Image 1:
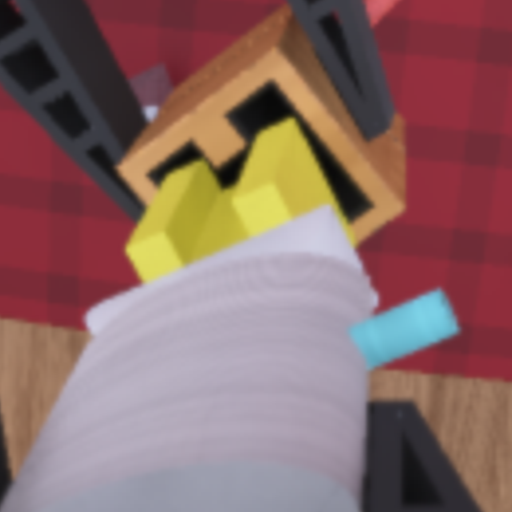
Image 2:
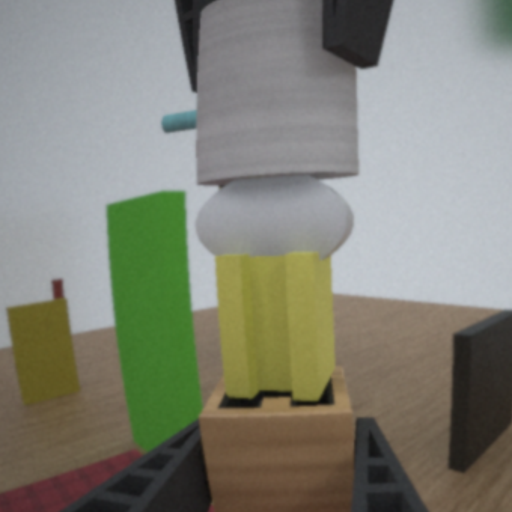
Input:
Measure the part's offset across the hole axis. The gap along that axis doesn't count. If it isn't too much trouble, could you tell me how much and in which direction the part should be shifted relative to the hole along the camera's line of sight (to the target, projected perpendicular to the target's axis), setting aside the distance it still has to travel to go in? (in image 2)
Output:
1.9 mm toward the camera
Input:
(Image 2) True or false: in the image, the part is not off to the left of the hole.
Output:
True
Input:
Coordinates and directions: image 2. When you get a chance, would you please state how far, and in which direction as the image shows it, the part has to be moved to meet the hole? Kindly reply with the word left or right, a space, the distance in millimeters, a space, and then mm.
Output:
left 1.2 mm
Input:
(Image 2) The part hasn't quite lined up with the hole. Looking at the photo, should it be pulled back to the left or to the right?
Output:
It should be pulled back to the left.
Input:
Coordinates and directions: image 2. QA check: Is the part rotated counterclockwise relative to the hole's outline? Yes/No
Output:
No
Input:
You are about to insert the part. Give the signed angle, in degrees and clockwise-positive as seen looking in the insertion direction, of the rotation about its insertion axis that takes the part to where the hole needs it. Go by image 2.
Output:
-12°
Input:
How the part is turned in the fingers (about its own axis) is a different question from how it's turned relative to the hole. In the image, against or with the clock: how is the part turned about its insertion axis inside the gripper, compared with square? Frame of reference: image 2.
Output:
against the clock
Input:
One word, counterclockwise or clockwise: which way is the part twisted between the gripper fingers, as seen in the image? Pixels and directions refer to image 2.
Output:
counterclockwise
